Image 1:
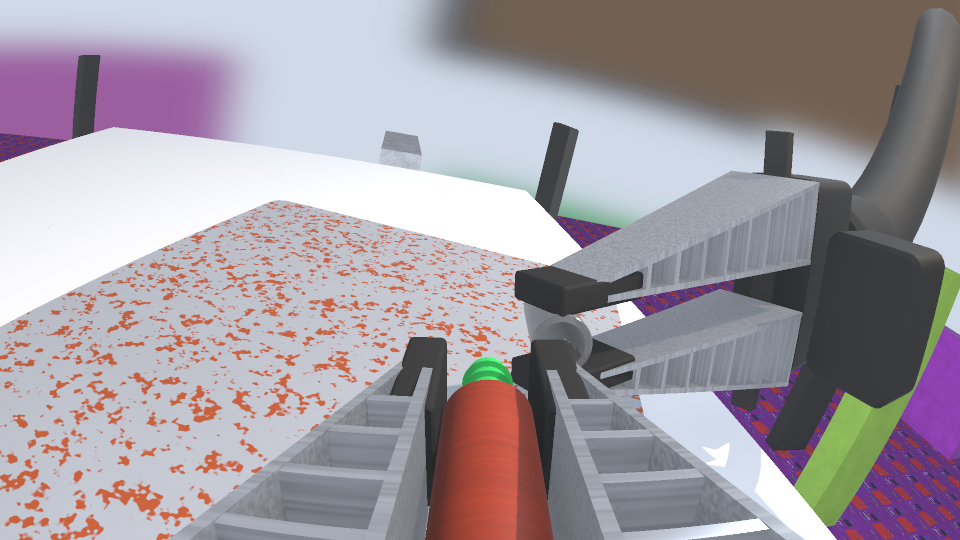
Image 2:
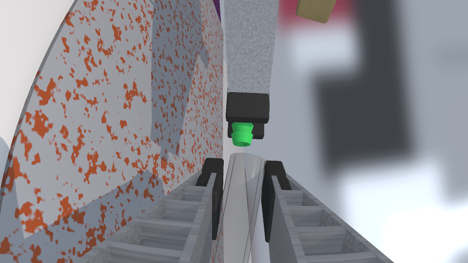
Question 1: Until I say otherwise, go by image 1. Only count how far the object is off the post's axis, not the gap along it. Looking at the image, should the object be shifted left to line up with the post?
Yes
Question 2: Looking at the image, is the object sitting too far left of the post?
No
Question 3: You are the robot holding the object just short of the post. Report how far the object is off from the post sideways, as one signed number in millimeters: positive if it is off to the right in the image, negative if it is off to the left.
+17.6 mm
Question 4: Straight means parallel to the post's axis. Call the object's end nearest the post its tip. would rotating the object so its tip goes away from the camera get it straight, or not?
yes
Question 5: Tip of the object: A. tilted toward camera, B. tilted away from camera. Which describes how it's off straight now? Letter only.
A
